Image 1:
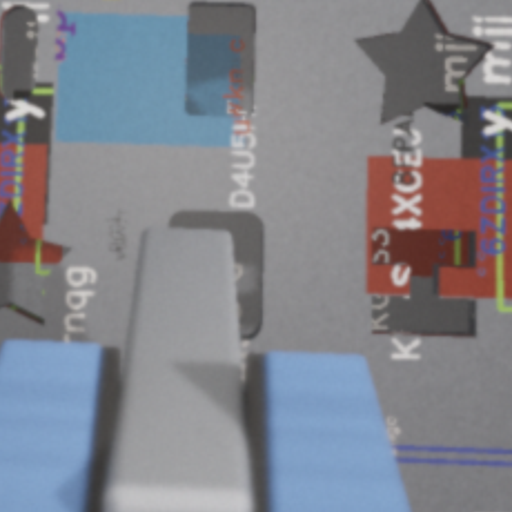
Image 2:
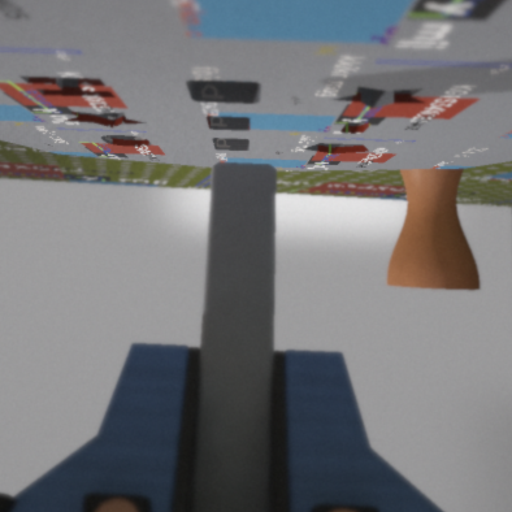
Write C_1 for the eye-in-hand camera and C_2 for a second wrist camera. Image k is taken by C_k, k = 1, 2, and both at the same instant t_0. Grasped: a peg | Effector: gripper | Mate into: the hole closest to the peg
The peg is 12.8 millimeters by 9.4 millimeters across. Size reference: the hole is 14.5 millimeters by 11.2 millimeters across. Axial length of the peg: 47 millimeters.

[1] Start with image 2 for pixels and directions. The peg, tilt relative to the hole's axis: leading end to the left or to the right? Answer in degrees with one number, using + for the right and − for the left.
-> 0
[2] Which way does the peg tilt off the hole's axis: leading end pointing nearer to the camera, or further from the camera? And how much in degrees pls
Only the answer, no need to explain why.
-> 17 degrees further
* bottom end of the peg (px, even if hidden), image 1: [184, 283]
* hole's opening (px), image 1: [214, 274]
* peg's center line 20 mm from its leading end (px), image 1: [181, 378]
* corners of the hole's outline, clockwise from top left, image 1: [168, 209], [264, 212], [261, 341], [164, 337]
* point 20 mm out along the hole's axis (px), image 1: [218, 296]
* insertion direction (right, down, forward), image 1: [0.02, 0.13, 0.99]
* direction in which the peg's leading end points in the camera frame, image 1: [0.02, -0.16, 0.99]
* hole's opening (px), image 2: [224, 92]
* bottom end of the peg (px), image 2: [243, 178]
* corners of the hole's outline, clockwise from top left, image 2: [184, 79], [262, 81], [259, 104], [192, 101]
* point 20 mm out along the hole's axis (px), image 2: [219, 222]
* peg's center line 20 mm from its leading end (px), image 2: [238, 310]
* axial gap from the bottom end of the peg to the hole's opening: 13.2 mm
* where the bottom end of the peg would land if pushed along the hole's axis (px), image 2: [246, 93]
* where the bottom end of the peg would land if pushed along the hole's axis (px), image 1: [185, 270]
